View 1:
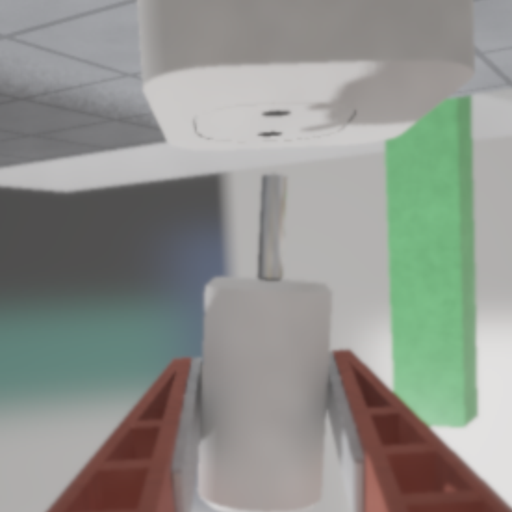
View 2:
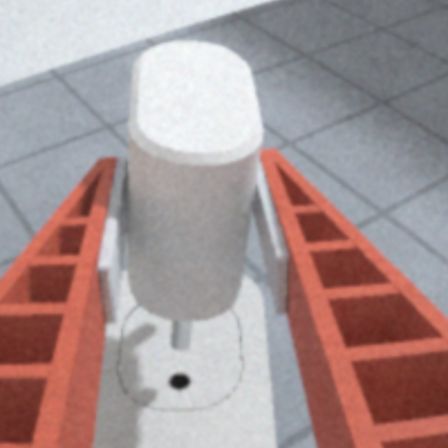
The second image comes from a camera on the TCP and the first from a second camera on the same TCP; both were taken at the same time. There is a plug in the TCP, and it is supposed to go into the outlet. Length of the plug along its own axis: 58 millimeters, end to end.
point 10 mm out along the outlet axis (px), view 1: [275, 180]

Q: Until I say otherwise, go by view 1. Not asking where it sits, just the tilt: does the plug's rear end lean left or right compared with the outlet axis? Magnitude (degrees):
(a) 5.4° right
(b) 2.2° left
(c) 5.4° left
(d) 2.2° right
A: c

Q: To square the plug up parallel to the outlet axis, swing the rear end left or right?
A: right
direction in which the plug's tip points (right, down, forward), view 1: [0.05, -0.99, -0.09]

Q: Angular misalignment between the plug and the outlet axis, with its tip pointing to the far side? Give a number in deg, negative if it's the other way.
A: 0.4
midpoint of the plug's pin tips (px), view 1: [273, 180]
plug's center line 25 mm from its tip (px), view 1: [267, 314]
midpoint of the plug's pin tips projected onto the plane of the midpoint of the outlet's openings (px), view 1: [270, 127]
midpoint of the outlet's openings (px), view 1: [272, 124]

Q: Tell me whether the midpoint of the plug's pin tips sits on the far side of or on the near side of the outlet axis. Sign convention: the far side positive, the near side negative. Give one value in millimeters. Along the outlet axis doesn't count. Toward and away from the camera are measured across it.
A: 3

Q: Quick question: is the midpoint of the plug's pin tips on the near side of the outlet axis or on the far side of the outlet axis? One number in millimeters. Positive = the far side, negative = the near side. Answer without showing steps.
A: 3

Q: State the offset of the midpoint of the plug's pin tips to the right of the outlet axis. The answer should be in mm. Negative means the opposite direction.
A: 0
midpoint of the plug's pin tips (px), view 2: [179, 312]
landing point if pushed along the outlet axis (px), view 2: [181, 339]

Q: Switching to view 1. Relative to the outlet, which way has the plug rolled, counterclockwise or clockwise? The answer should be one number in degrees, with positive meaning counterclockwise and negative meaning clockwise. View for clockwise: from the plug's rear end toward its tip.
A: 2.3

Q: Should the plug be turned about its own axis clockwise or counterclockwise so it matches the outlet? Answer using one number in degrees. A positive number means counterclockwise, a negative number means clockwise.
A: -2.3
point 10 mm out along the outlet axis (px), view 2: [178, 320]
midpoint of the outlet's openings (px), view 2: [180, 348]
